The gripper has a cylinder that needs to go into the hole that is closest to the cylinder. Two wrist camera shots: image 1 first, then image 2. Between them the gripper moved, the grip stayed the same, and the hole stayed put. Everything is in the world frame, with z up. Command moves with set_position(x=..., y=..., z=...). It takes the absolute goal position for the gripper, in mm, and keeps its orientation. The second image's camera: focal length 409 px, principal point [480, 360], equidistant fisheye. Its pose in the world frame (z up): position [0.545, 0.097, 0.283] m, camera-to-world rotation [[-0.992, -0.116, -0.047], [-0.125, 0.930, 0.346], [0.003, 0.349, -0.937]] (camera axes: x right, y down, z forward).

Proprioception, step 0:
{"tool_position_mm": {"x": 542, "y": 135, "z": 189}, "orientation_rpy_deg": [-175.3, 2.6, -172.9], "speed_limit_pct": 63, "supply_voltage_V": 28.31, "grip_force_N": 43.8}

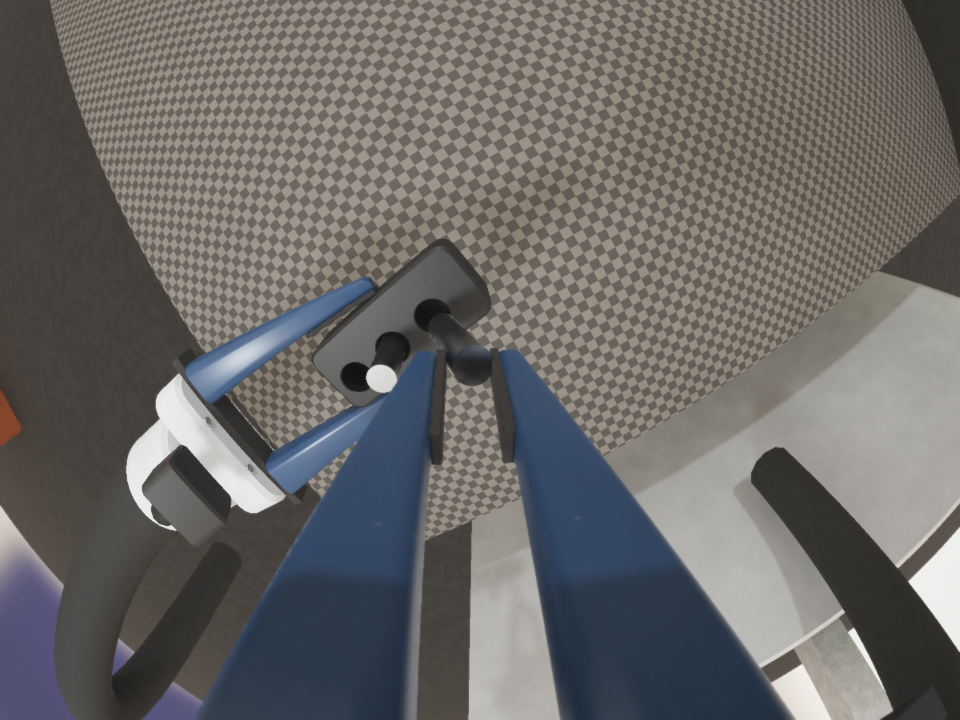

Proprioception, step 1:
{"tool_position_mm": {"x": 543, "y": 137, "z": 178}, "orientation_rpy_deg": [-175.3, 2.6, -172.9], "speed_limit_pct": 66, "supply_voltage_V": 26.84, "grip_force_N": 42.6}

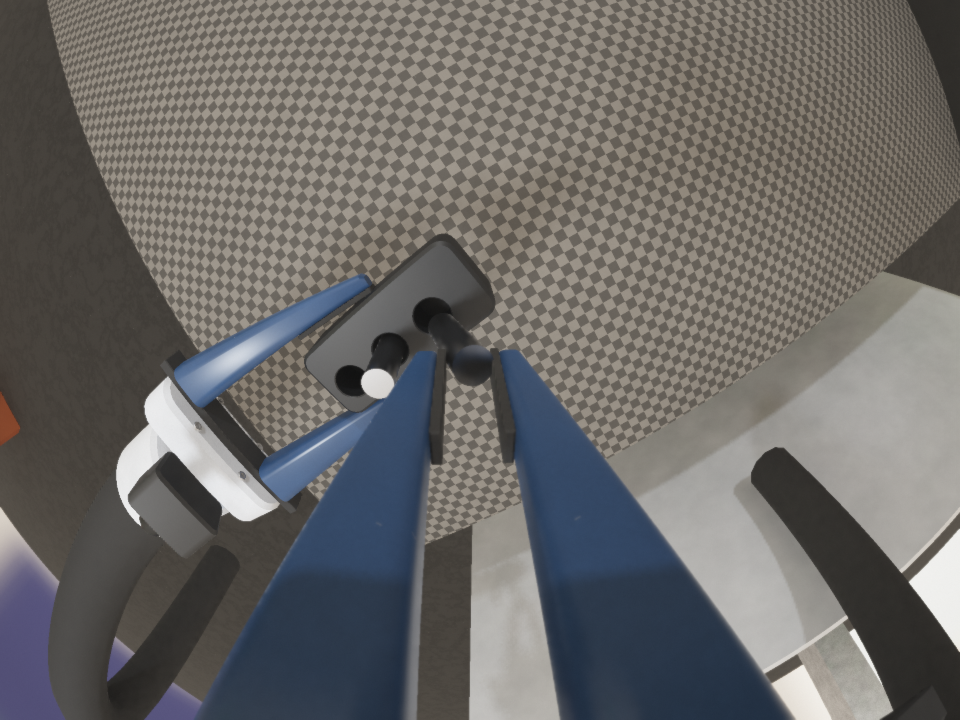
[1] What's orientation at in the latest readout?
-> [-175.3, 2.6, -172.9]
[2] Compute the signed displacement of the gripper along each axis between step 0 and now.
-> {"x": 1, "y": 2, "z": -11}
